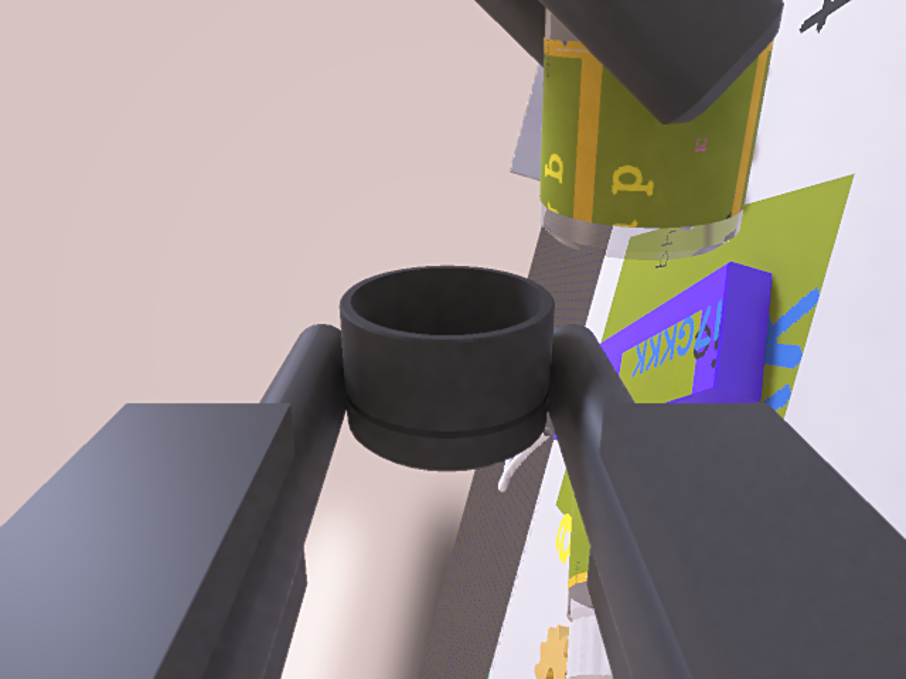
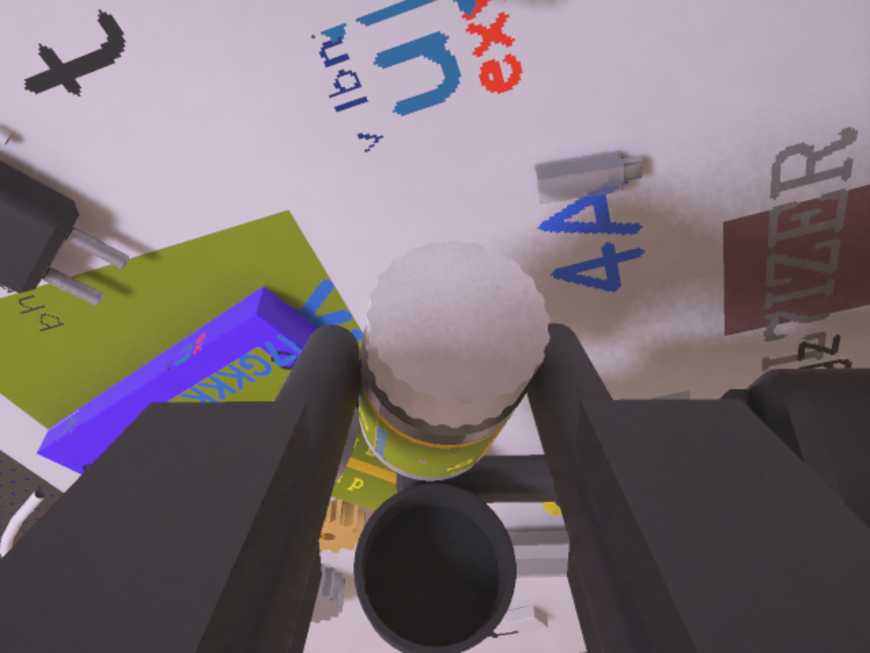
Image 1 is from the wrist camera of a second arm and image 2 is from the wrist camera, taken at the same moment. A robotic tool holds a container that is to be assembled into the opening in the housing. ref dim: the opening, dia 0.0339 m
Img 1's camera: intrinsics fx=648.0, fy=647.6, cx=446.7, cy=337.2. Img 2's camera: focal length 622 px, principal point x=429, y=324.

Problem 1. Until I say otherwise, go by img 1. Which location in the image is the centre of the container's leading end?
x=635, y=230
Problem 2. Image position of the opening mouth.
x=447, y=297
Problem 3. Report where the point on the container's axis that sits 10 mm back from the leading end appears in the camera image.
x=641, y=171
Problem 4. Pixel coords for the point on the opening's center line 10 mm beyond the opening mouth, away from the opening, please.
x=447, y=241
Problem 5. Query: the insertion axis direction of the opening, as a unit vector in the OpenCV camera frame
[0.00, 0.91, 0.40]
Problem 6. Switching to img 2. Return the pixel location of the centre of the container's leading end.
x=427, y=414
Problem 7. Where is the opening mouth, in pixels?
x=435, y=564
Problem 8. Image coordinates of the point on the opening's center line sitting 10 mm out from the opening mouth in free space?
x=437, y=557
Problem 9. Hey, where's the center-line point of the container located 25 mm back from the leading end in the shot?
x=440, y=374
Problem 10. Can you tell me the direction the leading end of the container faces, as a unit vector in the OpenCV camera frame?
[-0.11, 0.45, 0.88]
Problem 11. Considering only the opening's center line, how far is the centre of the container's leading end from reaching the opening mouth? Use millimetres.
11.5 mm
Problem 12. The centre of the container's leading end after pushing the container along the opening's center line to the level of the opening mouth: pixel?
x=425, y=430
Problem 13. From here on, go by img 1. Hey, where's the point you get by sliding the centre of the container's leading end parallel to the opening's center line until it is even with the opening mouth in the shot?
x=627, y=293
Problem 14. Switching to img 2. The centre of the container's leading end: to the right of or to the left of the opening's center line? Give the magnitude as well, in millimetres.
left, 2.3 mm
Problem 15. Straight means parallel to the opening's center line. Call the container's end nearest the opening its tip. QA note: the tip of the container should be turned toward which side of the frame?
Right
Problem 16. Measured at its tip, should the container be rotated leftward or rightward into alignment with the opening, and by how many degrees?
Rightward, 4°
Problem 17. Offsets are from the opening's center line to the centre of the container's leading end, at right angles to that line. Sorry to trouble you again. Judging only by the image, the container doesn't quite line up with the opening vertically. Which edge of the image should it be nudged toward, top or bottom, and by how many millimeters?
Bottom, 32.3 mm
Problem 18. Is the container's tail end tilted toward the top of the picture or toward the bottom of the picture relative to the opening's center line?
down
